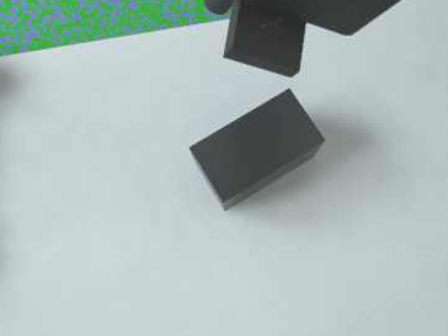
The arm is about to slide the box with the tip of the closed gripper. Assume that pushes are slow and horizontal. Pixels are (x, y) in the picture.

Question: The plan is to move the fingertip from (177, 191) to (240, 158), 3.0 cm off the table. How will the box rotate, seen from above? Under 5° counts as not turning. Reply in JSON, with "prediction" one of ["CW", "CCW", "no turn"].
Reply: {"prediction": "no turn"}
